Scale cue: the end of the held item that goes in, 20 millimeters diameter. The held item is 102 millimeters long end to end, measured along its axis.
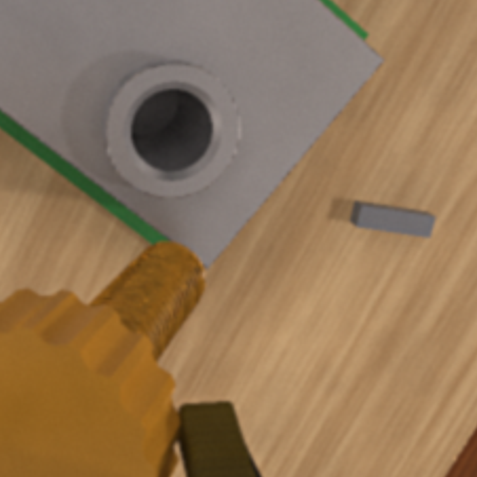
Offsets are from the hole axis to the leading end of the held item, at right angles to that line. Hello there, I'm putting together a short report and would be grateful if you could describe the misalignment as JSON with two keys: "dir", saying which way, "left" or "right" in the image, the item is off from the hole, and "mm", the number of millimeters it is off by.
{"dir": "left", "mm": 0.9}
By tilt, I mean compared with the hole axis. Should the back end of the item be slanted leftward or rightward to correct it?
It should be slanted rightward.
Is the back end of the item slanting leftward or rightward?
It slants leftward.
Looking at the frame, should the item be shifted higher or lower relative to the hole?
Higher
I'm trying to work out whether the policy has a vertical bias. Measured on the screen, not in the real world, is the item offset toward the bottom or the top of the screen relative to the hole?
Bottom
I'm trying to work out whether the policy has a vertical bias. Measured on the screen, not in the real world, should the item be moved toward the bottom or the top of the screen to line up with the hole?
Top
